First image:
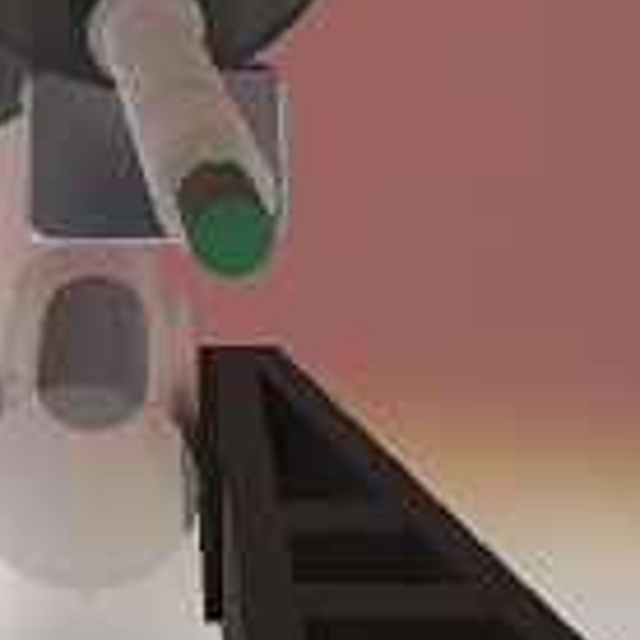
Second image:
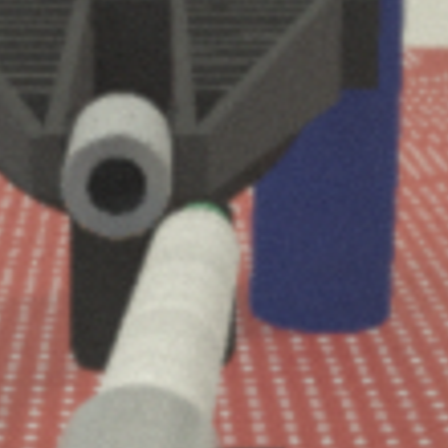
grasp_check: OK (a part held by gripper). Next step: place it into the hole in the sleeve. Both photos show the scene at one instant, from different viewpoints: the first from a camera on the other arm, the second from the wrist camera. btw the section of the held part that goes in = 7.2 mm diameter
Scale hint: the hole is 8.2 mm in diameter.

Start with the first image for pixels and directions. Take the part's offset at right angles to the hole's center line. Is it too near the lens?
Yes

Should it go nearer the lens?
No

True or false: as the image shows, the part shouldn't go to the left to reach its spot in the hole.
False

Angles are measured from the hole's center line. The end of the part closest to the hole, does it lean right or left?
It leans right.
